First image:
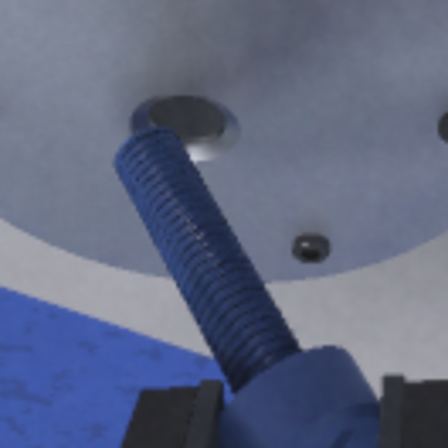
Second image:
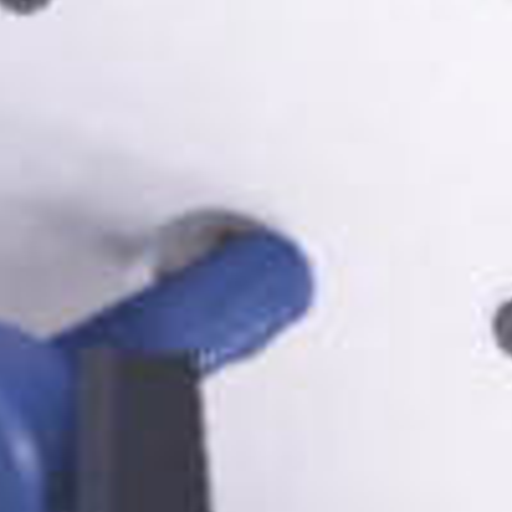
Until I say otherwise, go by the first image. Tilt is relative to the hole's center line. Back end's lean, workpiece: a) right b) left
a
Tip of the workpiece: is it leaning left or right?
Left.
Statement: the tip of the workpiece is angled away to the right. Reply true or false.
false
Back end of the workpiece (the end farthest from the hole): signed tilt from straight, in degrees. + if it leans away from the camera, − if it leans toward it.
-9°
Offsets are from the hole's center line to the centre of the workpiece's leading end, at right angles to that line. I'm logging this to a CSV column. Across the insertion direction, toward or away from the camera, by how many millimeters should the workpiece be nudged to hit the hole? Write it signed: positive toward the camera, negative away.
2.4
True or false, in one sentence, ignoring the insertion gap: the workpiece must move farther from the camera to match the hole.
False, it must not move farther from the camera.
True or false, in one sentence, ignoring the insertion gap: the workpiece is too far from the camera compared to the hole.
True, it is too far from the camera.
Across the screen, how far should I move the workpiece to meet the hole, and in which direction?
4.0 mm to the right
